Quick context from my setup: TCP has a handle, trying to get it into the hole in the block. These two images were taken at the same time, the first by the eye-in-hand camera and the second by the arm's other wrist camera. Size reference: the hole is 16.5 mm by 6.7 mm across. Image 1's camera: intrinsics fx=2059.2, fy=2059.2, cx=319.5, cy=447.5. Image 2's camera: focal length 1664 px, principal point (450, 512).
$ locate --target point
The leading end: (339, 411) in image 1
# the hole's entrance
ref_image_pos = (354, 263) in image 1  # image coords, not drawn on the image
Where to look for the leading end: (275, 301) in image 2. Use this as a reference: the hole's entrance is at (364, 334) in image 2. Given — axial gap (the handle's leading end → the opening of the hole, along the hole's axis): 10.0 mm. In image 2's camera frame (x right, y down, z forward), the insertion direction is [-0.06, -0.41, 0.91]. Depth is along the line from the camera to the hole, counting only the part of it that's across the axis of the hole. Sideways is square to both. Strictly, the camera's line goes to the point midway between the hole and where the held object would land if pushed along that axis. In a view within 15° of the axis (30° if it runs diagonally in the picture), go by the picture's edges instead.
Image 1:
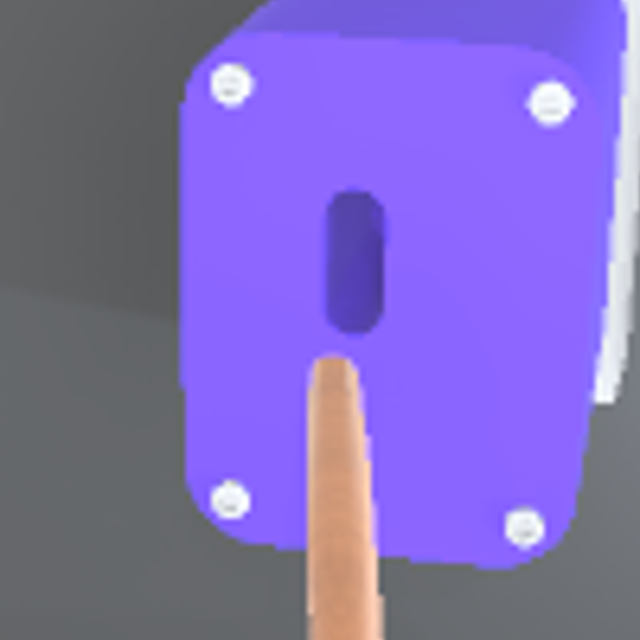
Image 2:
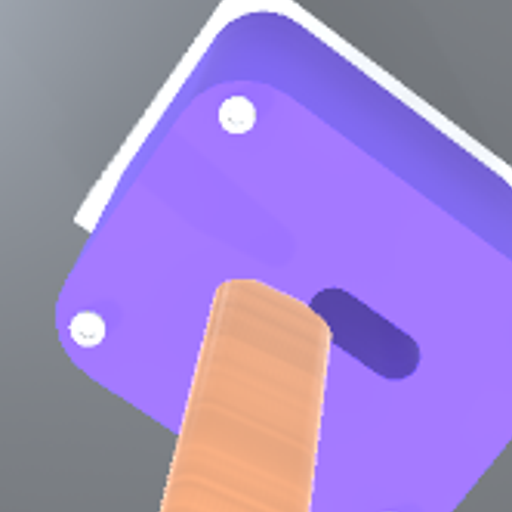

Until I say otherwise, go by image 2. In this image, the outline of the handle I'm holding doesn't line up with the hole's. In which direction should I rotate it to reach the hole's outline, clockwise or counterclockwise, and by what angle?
Clockwise, 9°.
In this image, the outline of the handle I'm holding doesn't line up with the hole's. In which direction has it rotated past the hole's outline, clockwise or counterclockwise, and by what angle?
Counterclockwise, 9°.
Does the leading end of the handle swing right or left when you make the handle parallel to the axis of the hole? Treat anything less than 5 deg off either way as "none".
none
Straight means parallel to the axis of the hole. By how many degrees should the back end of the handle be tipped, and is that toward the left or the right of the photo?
3°, toward the right.
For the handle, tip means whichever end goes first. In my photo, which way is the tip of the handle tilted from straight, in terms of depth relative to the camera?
Toward the camera
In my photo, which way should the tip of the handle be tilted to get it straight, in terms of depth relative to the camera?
Away from the camera
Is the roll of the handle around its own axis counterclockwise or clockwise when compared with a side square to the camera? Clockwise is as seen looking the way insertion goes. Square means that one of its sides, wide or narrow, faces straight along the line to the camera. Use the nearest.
Clockwise
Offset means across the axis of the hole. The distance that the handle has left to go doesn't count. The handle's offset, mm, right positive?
-11.2 mm
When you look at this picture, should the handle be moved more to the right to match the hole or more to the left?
right
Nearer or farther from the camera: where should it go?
farther
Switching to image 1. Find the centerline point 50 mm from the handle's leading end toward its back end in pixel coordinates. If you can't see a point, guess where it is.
(344, 598)
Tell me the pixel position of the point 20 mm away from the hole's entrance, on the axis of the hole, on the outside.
(321, 322)
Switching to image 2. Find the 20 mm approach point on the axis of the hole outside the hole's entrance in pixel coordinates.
(366, 388)
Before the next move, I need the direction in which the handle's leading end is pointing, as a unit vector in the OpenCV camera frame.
[0.00, -0.57, 0.82]
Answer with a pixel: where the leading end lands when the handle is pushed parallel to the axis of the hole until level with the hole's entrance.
(278, 278)
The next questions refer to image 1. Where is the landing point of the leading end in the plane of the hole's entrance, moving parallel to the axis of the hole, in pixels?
(354, 378)
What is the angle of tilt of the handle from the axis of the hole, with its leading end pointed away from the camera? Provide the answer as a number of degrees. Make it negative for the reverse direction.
7
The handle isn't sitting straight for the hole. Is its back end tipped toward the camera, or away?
Toward
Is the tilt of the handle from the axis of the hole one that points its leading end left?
Yes
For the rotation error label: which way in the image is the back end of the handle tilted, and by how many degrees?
Right, 8°
